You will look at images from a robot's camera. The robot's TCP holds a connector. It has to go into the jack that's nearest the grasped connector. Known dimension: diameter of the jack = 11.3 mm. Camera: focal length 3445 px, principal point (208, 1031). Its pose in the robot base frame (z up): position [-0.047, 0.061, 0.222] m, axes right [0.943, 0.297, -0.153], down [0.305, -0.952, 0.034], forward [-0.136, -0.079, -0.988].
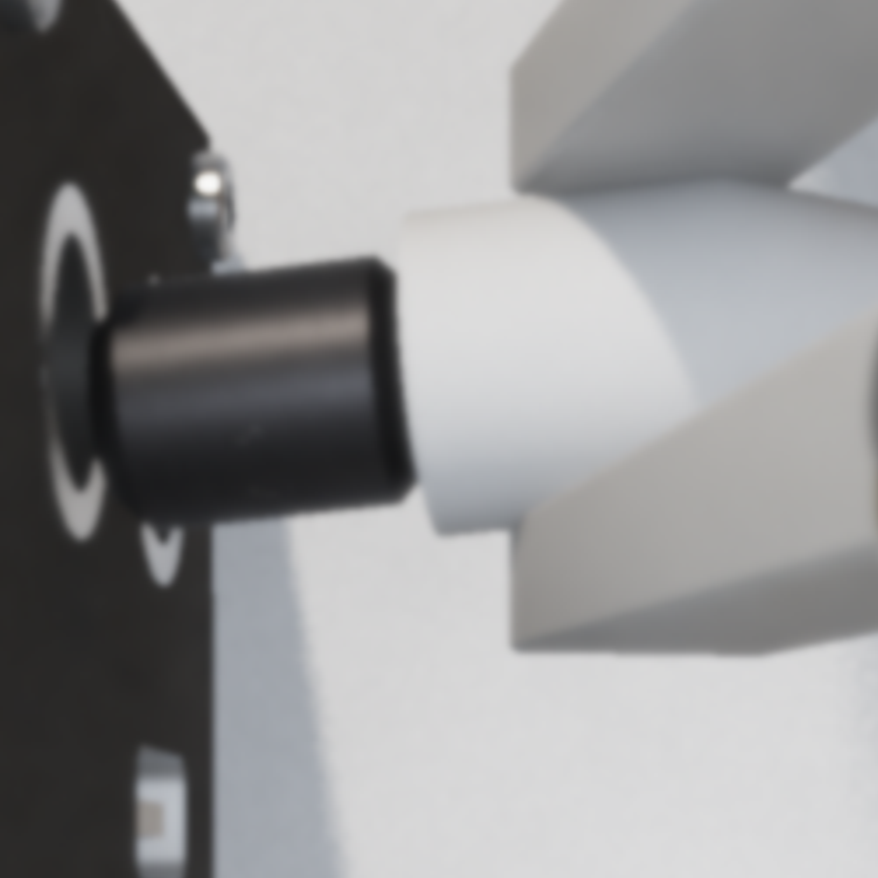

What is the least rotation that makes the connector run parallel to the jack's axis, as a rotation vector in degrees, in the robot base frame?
[-1, 3, -4]
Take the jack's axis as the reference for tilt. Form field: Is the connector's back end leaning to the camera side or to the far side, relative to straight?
The back end leans 2° to the camera side.
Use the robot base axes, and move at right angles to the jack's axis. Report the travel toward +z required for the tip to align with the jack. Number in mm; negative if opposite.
0.2
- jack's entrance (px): (75, 363)
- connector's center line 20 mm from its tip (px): (564, 360)
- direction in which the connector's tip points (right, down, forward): [-0.98, 0.08, 0.20]
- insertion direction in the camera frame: [-0.99, 0.00, 0.15]
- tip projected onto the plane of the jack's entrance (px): (76, 413)
